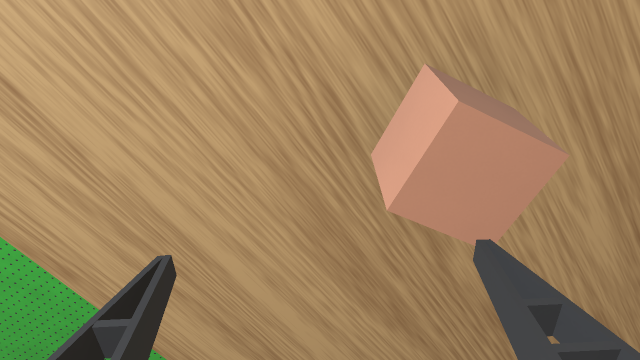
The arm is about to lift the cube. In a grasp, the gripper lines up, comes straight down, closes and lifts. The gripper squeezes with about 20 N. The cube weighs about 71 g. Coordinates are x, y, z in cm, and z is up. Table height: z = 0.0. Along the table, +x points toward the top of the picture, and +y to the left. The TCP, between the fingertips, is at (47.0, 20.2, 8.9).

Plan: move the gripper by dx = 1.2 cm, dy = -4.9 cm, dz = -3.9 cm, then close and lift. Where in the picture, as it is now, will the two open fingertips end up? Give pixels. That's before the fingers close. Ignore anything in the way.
(370, 142) and (602, 131)

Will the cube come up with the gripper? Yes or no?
No

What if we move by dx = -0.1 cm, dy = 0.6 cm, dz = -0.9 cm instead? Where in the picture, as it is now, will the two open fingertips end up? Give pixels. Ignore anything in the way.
(159, 243) and (436, 229)

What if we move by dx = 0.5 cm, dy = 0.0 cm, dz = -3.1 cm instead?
(200, 177) and (441, 164)
